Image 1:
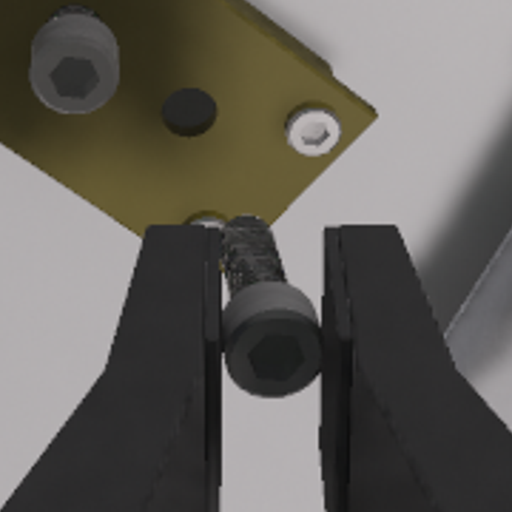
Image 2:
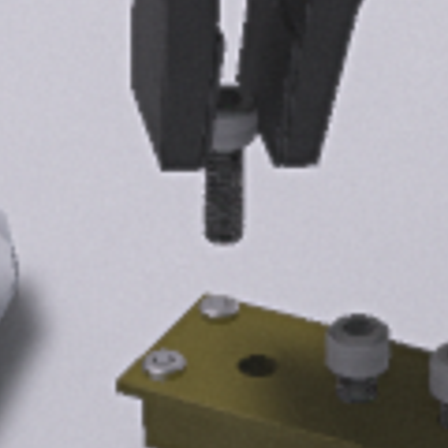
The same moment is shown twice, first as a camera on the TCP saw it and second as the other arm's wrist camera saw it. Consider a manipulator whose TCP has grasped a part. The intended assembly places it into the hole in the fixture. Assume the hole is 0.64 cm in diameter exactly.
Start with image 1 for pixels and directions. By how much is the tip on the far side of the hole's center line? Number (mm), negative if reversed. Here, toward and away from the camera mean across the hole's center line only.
4

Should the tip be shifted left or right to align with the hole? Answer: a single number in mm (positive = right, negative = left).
-4

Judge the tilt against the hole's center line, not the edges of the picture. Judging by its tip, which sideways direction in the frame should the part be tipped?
Right

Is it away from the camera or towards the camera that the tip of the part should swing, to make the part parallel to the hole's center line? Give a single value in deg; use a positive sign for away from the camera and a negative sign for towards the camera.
-6
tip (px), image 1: (245, 239)
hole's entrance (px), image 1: (189, 112)
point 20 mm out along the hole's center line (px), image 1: (201, 205)
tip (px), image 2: (224, 234)
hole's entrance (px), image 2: (257, 365)
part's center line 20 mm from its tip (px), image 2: (224, 121)
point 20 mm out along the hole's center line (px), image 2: (258, 251)
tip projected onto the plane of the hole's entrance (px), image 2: (224, 358)
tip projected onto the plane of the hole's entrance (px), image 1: (227, 136)
